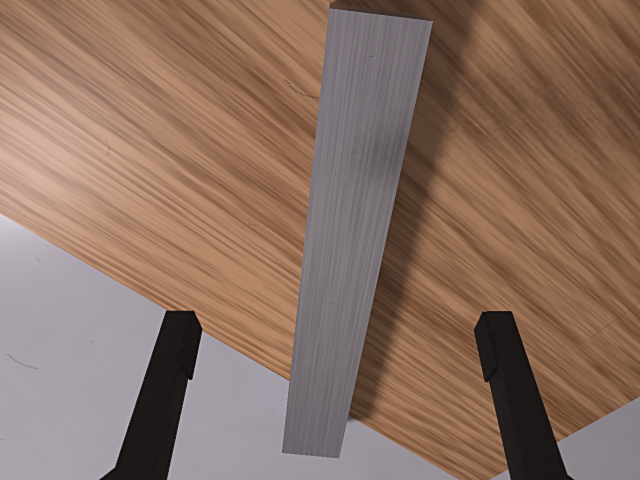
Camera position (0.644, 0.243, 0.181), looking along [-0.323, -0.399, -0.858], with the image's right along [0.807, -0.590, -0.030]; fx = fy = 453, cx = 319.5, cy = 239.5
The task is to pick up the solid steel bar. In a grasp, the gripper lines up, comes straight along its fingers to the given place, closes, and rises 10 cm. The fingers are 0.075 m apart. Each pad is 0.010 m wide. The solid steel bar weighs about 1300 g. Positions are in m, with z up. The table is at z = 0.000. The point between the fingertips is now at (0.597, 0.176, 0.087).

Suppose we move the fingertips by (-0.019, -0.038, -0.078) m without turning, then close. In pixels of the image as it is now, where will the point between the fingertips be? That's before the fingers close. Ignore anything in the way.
(350, 278)

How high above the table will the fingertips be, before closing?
0.009 m

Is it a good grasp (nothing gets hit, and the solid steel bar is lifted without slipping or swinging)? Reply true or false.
true

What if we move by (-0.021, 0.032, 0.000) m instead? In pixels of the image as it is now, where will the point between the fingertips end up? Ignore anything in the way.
(196, 275)

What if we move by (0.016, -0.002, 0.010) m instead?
(395, 326)

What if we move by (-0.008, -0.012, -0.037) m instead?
(336, 281)

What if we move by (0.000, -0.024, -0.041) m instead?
(374, 287)
